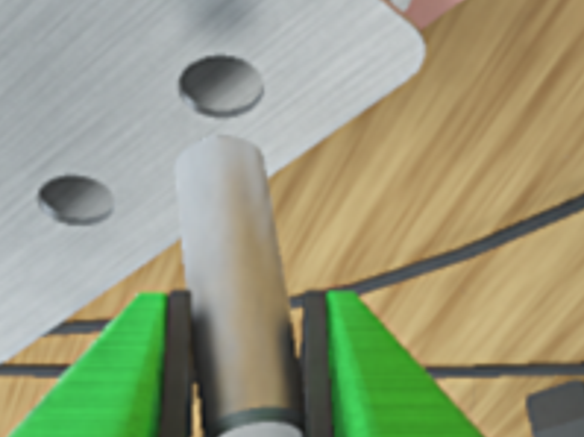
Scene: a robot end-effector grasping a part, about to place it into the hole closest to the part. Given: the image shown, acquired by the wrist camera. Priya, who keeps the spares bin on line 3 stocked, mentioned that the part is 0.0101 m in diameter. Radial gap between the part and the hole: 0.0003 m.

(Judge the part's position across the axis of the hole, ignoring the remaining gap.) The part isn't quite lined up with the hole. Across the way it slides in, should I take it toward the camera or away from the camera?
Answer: away
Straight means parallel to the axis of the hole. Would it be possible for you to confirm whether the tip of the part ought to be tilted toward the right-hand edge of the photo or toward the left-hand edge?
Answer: It ought to be tilted toward the right-hand edge.
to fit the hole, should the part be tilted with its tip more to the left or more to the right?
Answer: right
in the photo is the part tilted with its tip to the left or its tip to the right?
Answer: left
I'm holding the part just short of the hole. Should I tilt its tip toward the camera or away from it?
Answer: Away from the camera.
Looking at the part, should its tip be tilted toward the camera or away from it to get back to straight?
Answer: away
